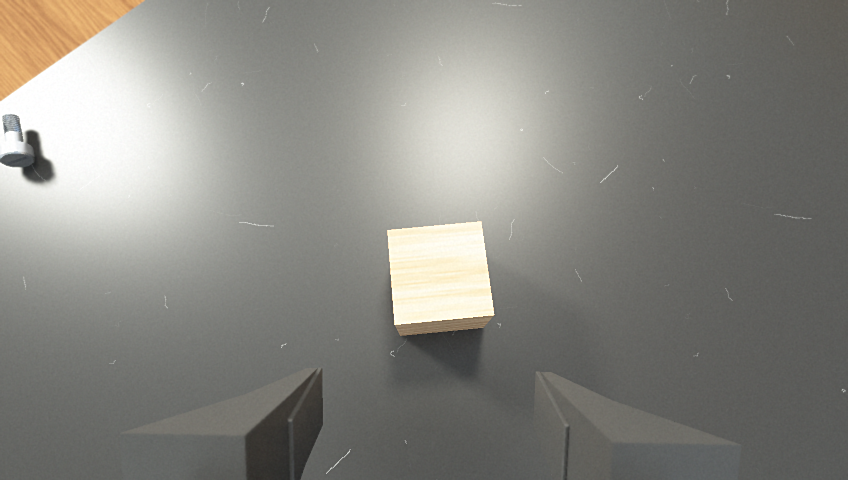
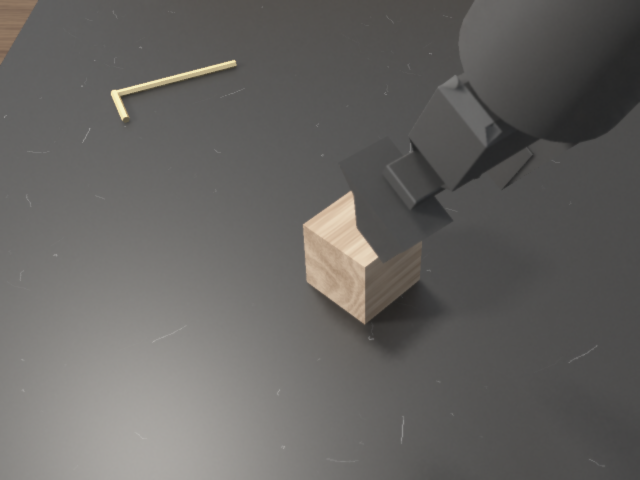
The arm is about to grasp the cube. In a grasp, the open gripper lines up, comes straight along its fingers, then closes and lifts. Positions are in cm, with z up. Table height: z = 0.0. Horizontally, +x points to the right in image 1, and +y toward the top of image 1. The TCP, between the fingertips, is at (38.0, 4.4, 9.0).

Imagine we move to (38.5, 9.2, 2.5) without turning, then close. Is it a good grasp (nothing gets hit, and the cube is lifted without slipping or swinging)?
Yes.
